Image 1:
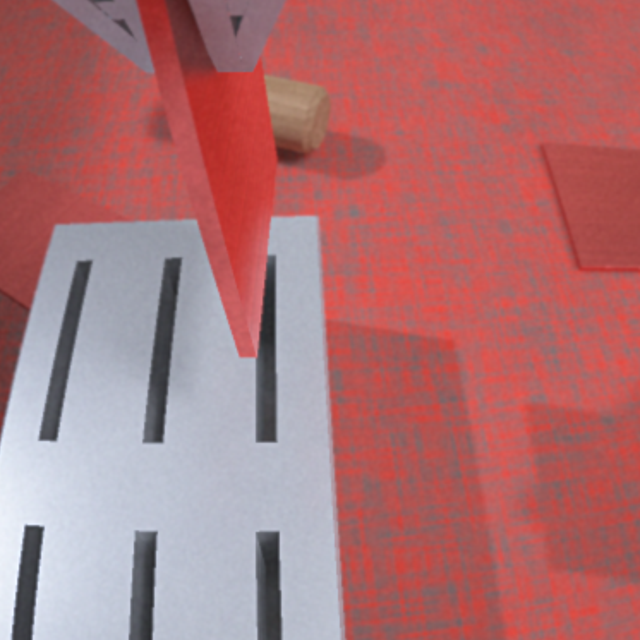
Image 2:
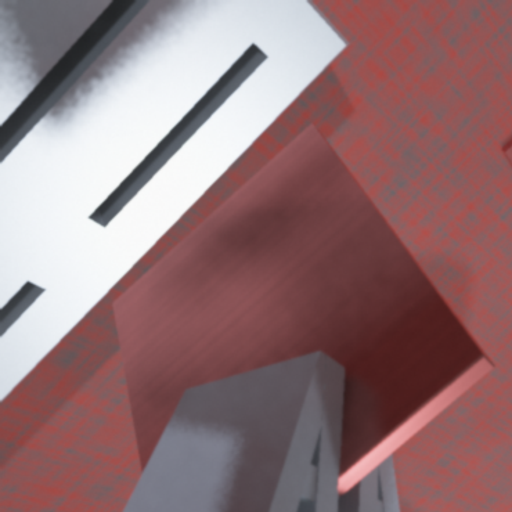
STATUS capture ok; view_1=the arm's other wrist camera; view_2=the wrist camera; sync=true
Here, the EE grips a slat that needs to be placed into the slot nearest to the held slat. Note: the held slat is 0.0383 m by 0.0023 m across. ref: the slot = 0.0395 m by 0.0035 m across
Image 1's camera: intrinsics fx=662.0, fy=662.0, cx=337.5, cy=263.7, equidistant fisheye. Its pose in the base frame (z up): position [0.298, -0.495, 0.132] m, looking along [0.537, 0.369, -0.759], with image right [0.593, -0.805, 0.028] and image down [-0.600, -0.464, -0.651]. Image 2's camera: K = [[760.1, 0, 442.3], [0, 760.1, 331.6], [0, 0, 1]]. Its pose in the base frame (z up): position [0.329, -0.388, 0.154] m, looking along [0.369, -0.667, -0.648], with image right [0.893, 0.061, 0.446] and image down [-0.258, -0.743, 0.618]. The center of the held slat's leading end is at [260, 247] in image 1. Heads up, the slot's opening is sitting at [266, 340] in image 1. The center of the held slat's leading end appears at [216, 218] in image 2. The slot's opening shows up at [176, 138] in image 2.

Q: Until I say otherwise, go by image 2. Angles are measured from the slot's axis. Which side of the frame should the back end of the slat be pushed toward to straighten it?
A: Right
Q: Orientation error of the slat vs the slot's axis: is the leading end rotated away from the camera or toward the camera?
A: away
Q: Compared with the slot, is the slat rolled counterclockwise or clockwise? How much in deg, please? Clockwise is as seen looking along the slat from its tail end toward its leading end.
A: clockwise, 4°
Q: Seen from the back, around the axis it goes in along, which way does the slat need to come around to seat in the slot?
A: Counterclockwise
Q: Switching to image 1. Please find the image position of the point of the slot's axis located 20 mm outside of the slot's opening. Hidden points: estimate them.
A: [258, 265]
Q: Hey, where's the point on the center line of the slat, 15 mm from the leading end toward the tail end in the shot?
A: [244, 170]
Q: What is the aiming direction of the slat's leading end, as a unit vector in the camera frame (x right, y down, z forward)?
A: [0.06, 0.65, 0.76]
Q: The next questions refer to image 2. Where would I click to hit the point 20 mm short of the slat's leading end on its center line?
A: [247, 295]
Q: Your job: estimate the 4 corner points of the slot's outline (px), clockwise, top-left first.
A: [253, 41], [269, 56], [104, 228], [86, 217]
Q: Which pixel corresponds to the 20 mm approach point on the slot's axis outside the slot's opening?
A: [206, 201]
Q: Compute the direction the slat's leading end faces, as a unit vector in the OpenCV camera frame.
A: [-0.40, -0.58, 0.71]
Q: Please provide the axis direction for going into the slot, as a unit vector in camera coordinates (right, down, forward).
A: [-0.45, -0.62, 0.65]
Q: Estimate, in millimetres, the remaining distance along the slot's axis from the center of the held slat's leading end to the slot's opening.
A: 24.1 mm
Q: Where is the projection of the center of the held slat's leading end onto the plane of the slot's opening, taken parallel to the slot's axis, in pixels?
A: [178, 140]
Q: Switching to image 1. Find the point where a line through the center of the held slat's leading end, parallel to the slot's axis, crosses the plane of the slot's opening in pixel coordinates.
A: [269, 340]
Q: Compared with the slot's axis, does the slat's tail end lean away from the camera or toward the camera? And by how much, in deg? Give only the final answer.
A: away, 1°
